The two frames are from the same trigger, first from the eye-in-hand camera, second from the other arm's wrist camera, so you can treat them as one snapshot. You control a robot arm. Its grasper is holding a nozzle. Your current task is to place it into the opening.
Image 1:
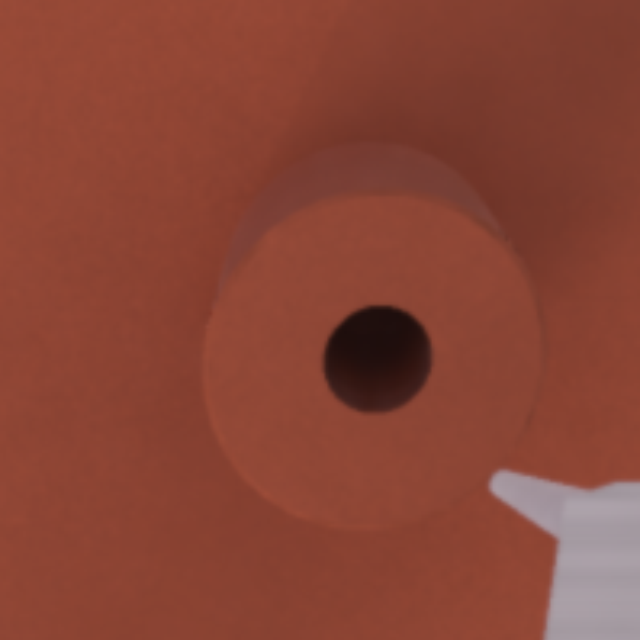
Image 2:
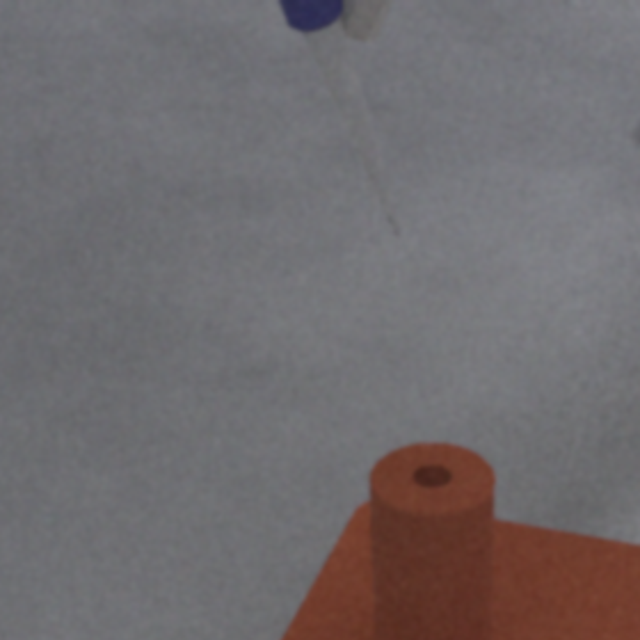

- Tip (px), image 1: (502, 483)
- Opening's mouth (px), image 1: (378, 359)
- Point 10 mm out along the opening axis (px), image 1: (382, 388)
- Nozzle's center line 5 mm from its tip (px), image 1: (548, 504)
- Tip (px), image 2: (399, 235)
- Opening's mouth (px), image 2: (432, 476)
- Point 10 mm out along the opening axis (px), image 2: (431, 421)
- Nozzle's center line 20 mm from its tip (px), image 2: (349, 101)
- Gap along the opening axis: 40.8 mm
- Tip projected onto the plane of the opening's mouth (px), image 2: (405, 480)
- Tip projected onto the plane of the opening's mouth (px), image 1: (450, 339)

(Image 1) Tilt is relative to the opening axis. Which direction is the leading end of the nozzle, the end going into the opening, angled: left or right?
left

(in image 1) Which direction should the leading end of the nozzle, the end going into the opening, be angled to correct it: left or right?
right

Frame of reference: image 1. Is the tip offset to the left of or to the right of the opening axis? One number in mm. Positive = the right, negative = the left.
4.0

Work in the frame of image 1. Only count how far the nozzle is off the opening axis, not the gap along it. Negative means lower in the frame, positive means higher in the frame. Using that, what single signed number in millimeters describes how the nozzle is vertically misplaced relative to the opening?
+1.0 mm

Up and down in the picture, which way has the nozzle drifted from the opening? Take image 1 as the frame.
Up

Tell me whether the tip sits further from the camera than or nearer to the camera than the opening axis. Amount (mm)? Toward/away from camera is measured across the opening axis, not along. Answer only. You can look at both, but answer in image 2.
1.1 mm nearer

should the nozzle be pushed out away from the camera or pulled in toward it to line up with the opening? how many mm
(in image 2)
pushed out away from the camera, 1.1 mm
